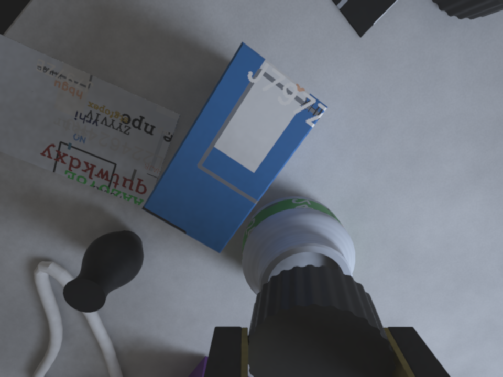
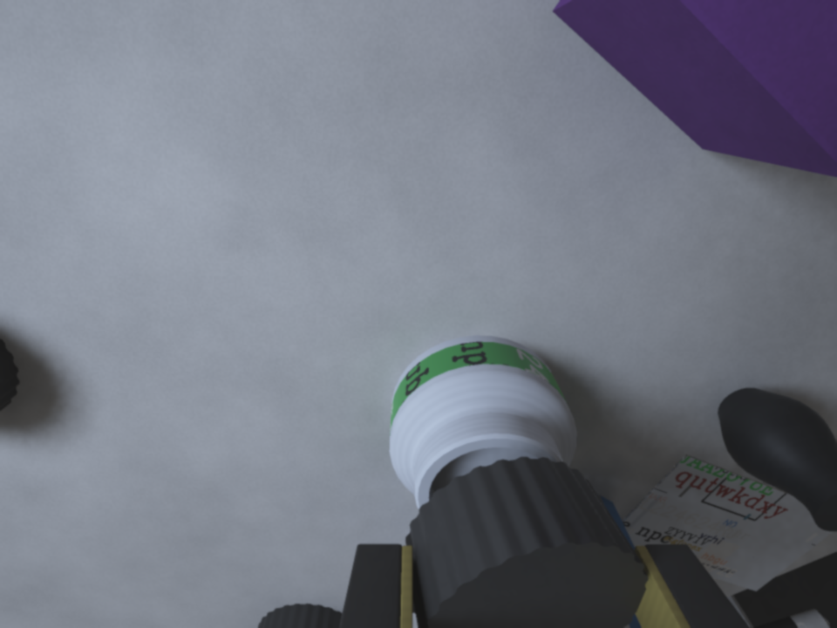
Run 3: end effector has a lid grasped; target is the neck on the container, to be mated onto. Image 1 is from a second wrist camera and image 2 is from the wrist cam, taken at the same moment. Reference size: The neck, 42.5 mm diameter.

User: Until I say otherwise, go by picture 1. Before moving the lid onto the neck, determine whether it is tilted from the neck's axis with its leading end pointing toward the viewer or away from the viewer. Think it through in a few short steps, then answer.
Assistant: If it were straight, the lid would be seen about 46° from end-on
It's seen about 43° from end-on
Its back end leans 46 - 43 = 3° toward the viewer, so its leading end points away from the viewer
Answer: Away

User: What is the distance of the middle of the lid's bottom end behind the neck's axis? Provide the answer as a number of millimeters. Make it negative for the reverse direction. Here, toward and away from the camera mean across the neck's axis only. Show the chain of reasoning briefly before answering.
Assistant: Picture 1: leading end at [312, 316], neck at [306, 285]
Picture 2: leading end at [502, 530], neck at [492, 495]
Let g be the gap along the axis, d the offset away from picture 1's camera, and s the offset to the right in picture 1
s ≈ -1.2 mm
In picture 1 it looks 11.6 mm out along the axis: 0.64 g + 0.76 d + 0.01 s = 11.6
In picture 2 it looks 8.1 mm out along the axis: 0.76 g - 0.64 d + 0.06 s = 8.1
Solving: g = 13.8 mm, d = 3.6 mm
Answer: 3.6

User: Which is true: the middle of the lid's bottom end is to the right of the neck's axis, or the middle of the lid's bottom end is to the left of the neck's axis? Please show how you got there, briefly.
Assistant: Leading end at [312, 316], neck at [306, 285]
Gap along the axis ≈ 13.7 mm
Pushed straight on, it lands at [305, 292]
Its miss has a component of 2.6 px to the left
Scale that way ≈ 2.23 px/mm
Offset = 2.6 / 2.23 = 1.2 mm
Answer: Left

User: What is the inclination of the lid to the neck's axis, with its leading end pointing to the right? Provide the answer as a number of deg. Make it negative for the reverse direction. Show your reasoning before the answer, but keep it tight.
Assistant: Leading end at [312, 316]
20 mm back along its center line: [316, 361]
If it were straight, that would be at [326, 362]
The difference has a component of 9.1 px to the left
At about 3.02 px/mm, that's 9.1 / 3.02 = 3.0 mm
Its back end leans asin(3.0 / 20) = 9° that way, so its leading end points to the right
Answer: 9
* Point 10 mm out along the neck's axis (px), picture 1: [311, 302]
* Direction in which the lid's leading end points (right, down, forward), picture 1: [0.14, -0.30, 0.94]
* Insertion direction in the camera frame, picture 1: [-0.02, -0.32, 0.95]
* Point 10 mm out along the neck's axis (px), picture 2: [498, 527]
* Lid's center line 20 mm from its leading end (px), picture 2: [536, 616]
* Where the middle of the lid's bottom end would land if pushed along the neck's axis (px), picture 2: [493, 485]

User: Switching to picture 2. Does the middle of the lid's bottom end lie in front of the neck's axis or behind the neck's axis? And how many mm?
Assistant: In front, 3.7 mm

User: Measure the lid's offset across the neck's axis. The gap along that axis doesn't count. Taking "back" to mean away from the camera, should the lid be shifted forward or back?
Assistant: back
